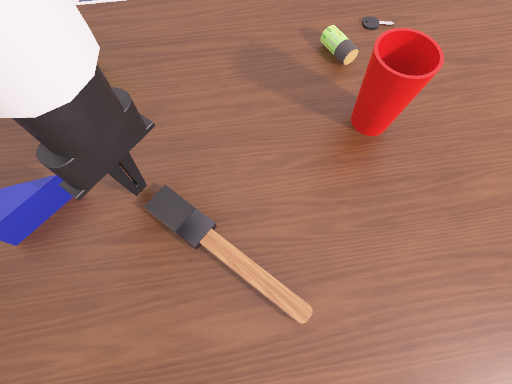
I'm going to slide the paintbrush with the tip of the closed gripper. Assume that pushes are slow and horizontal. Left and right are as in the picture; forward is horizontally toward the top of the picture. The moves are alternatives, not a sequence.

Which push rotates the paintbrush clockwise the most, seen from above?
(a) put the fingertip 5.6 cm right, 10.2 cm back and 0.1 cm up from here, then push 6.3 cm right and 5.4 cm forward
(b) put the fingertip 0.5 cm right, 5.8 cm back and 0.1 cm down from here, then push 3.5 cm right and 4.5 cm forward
(b)

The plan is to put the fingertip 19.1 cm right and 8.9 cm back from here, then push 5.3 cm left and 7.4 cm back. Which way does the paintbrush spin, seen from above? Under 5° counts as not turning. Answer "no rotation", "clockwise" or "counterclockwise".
clockwise

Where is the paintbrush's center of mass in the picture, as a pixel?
[216, 245]

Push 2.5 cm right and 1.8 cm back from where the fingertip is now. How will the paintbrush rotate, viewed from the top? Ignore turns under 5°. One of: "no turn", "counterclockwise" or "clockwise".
no turn

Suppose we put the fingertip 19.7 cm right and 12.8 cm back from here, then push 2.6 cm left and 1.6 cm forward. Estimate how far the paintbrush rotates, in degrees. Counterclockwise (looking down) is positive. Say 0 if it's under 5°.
0

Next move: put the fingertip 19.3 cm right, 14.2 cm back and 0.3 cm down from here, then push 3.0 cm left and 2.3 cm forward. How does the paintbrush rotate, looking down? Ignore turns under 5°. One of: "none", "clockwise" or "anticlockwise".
none

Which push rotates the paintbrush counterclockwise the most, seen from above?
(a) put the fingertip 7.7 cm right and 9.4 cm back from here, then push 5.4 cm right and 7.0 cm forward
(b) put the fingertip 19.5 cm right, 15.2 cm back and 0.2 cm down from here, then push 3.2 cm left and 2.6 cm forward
(a)

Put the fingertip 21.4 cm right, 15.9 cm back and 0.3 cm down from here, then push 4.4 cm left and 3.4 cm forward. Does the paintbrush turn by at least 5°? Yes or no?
No

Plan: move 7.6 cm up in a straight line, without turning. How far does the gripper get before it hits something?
All the way

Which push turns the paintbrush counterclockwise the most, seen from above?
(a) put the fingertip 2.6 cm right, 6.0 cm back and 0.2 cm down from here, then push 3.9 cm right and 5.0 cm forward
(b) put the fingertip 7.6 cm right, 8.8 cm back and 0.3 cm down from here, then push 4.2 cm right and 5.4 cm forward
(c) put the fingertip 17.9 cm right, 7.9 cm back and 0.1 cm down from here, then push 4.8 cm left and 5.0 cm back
(b)
